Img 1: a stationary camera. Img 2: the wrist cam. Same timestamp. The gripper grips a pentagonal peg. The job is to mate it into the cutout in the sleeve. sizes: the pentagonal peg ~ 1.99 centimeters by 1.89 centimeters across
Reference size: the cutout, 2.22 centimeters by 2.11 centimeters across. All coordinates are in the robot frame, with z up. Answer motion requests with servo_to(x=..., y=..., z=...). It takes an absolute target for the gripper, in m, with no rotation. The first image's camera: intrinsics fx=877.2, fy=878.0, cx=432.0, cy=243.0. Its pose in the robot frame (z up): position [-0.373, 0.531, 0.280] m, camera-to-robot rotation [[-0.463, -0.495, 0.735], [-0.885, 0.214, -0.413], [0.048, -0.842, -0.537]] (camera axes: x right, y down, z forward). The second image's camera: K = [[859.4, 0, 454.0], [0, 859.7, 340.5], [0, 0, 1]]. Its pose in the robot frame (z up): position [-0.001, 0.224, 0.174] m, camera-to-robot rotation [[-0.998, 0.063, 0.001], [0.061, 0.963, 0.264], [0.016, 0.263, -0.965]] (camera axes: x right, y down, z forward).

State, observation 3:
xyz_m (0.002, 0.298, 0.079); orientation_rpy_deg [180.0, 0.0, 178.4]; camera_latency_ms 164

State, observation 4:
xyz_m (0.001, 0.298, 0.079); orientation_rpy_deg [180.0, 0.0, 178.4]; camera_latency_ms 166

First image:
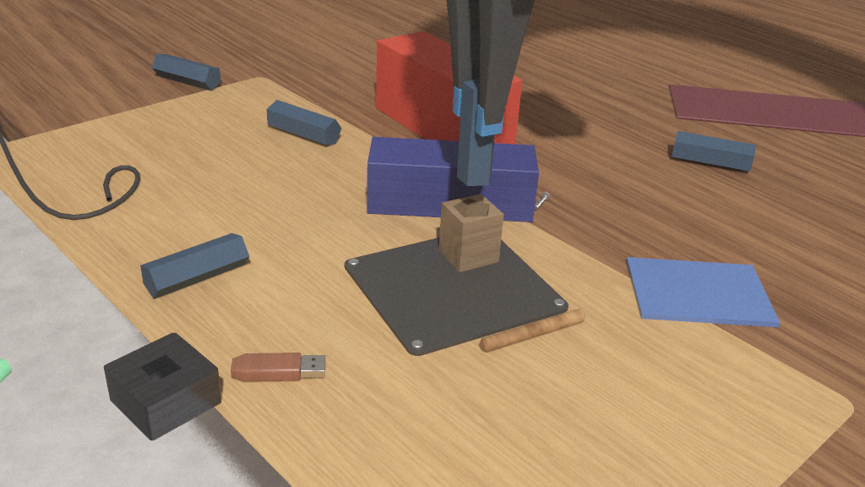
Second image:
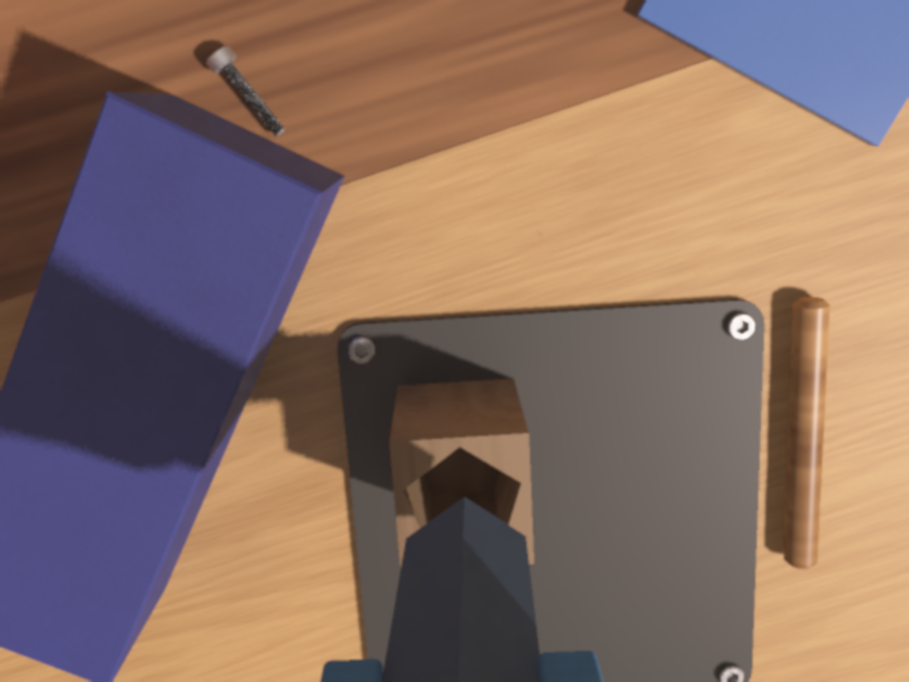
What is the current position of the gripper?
(0.001, 0.298, 0.079)
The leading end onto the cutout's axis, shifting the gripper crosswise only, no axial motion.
servo_to(x=0.001, y=0.298, z=0.079)
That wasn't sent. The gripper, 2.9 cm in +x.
servo_to(x=0.030, y=0.298, z=0.079)
